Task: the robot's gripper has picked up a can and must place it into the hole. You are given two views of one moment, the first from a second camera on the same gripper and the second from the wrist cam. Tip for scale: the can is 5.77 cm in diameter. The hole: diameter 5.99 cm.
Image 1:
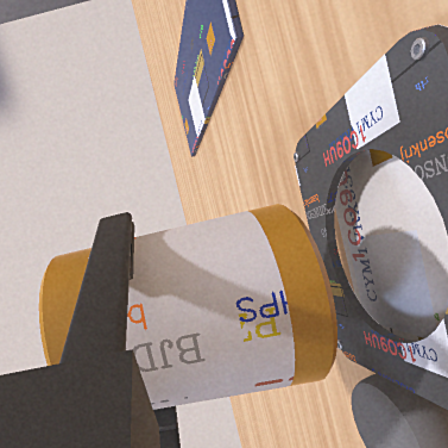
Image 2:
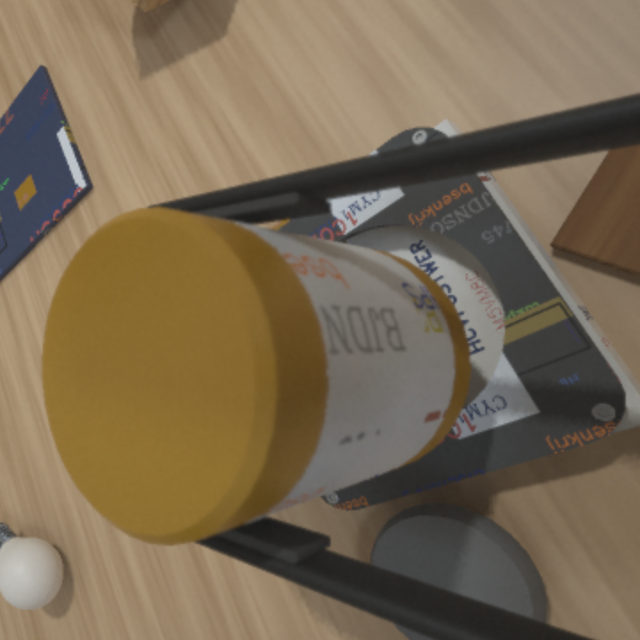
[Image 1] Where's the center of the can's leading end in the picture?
(297, 290)

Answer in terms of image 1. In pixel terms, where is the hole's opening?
(372, 248)

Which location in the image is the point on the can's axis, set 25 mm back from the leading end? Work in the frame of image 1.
(221, 305)

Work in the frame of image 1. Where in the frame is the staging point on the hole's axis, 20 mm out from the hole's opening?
(308, 263)

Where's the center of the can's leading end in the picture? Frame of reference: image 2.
(349, 358)

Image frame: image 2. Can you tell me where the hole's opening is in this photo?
(383, 327)

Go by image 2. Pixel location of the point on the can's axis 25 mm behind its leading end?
(296, 362)

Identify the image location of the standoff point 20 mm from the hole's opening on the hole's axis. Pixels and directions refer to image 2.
(351, 327)

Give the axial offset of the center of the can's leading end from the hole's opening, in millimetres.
24.1

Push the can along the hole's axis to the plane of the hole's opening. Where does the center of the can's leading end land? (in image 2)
(387, 355)

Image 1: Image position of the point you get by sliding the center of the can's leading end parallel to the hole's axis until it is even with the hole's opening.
(373, 272)

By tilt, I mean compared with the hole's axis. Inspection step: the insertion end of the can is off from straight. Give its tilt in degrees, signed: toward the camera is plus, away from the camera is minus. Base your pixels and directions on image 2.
2°

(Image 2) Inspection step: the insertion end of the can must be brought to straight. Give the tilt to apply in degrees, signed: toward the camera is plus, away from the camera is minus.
-2°

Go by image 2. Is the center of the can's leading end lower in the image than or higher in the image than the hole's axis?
lower

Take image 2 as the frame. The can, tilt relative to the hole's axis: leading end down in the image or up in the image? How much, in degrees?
1° down

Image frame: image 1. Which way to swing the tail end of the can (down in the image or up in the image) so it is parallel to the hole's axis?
down
